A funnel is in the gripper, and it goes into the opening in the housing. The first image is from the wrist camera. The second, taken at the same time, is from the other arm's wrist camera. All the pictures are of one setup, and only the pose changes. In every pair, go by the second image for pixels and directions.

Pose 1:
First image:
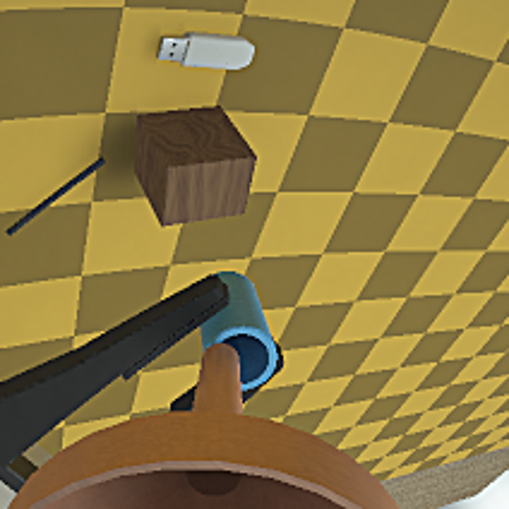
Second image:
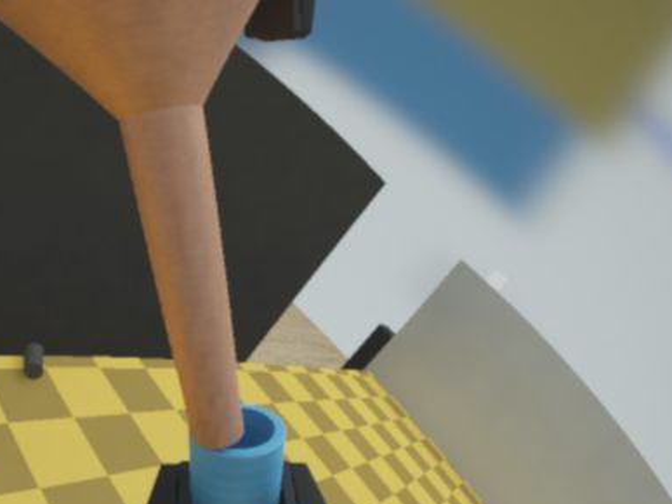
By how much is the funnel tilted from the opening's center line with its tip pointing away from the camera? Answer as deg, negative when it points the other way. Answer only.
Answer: 1
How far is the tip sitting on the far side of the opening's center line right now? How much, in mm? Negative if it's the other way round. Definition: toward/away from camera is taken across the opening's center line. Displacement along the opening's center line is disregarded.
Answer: -3.6
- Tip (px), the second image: [217, 433]
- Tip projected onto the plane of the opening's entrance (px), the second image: [217, 438]
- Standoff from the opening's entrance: 1.1 mm

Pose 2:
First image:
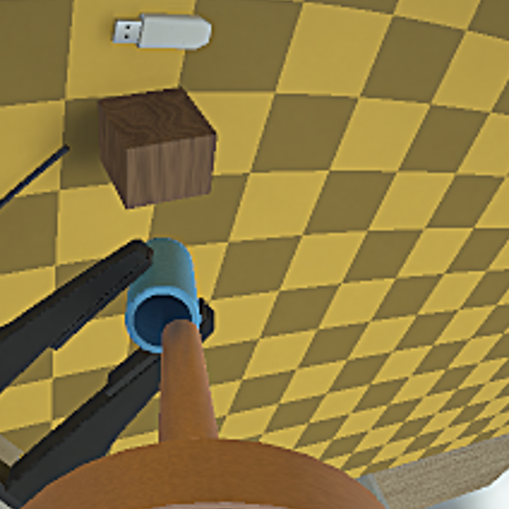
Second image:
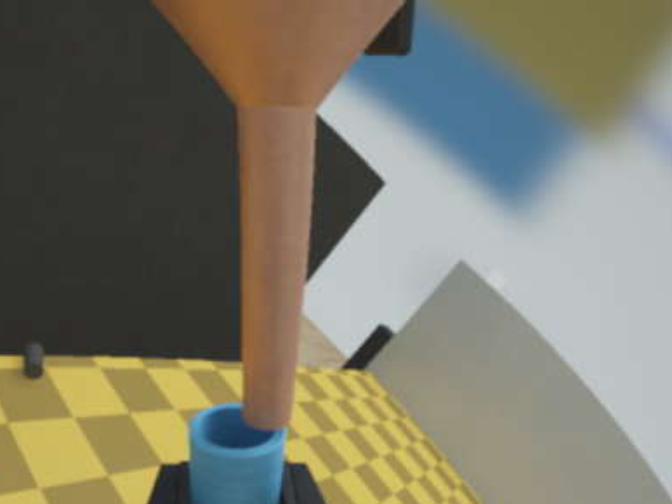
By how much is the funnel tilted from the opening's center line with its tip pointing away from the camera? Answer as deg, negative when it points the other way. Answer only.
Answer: 0
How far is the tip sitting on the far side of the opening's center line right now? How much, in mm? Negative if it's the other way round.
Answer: 1.4
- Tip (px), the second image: [267, 416]
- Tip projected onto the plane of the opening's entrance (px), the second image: [266, 424]
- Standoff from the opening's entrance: 1.5 mm

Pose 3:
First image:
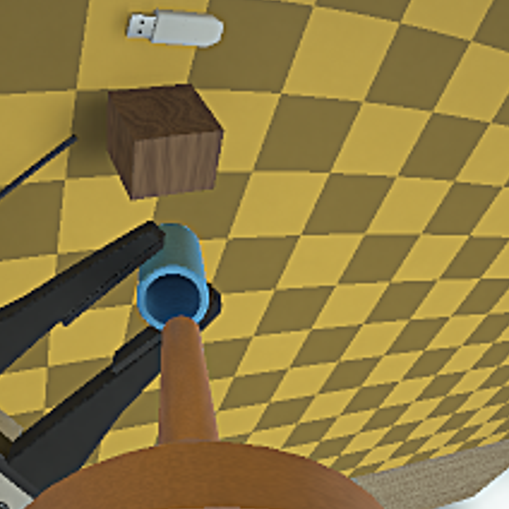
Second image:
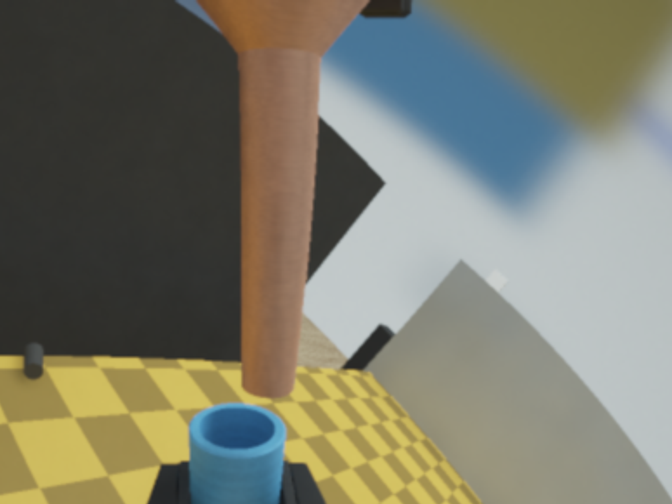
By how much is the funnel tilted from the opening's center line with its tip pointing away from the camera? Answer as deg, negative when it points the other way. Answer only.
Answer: 0
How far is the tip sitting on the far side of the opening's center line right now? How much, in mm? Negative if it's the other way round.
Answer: -1.1
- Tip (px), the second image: [267, 385]
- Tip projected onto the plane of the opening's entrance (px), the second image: [264, 432]
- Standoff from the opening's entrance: 9.0 mm
